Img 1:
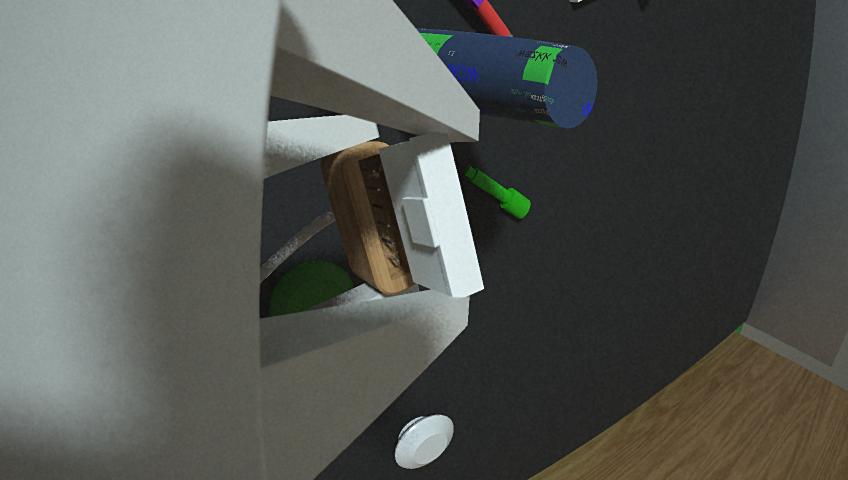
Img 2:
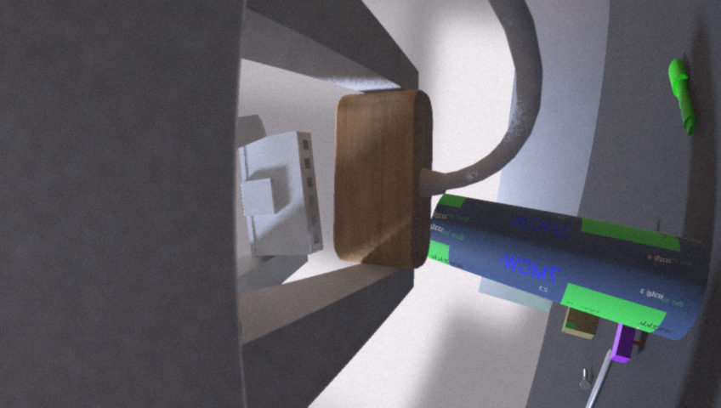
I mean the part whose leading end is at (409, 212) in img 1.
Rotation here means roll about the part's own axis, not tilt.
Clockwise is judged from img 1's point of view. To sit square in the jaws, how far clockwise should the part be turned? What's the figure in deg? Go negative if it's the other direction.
20

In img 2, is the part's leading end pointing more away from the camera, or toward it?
toward
